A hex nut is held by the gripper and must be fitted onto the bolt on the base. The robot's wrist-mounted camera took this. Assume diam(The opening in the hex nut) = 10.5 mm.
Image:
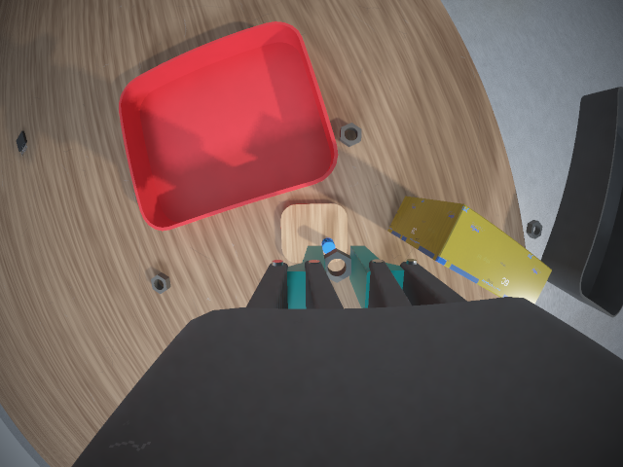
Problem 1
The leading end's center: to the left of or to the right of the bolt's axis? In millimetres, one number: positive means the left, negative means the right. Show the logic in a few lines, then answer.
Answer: Leading end at [335, 263], bolt at [328, 248]
Gap along the axis ≈ 41.1 mm
Pushed straight on, it lands at [331, 247]
Its miss has a component of 2.2 px to the right
Scale that way ≈ 1.37 px/mm
Offset = 2.2 / 1.37 = 1.6 mm
Final answer: -1.6
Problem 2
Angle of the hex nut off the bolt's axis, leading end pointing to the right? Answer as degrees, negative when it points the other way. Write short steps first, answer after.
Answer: Leading end at [335, 263]
10 mm back along its center line: [337, 268]
If it were straight, that would be at [337, 267]
The difference has a component of 0.2 px to the left
At about 1.8 px/mm, that's 0.2 / 1.8 = 0.1 mm
Its tail end leans asin(0.1 / 10) = 1° that way, so its leading end points to the right
Final answer: 1
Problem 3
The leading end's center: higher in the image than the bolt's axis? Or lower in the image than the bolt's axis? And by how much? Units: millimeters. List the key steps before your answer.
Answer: Leading end at [335, 263], bolt at [328, 248]
Gap along the axis ≈ 41.1 mm
Pushed straight on, it lands at [331, 247]
Its miss has a component of 0.2 px toward the top of the picture
Scale that way ≈ 1.34 px/mm
Offset = 0.2 / 1.34 = 0.1 mm
Final answer: higher, 0.1 mm
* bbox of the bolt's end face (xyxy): [322, 241, 335, 254]
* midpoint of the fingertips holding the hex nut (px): [336, 262]
